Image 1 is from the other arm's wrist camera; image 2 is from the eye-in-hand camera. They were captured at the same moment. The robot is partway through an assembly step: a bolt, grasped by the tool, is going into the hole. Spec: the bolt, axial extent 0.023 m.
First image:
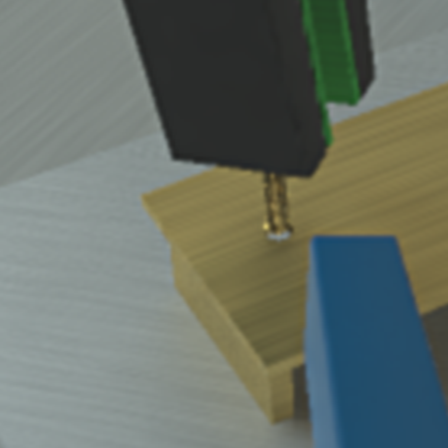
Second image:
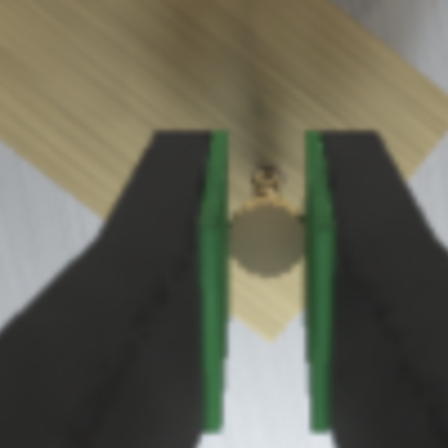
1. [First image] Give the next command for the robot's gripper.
It's lined up and straight, so slide it straight in.
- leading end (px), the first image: x=277, y=228
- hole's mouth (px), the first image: x=278, y=229
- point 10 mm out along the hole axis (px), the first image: x=275, y=168
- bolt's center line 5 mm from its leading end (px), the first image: x=276, y=198
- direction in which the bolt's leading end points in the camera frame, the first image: [0.08, 0.79, 0.61]
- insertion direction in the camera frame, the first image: [0.08, 0.79, 0.61]
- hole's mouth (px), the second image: x=267, y=180
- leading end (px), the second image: x=266, y=182
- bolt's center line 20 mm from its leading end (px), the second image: x=267, y=230
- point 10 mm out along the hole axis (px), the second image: x=267, y=201
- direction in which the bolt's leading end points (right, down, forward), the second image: [0.00, -0.15, 0.99]
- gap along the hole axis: 0 mm
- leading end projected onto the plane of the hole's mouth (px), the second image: x=266, y=182
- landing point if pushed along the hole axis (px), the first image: x=277, y=228
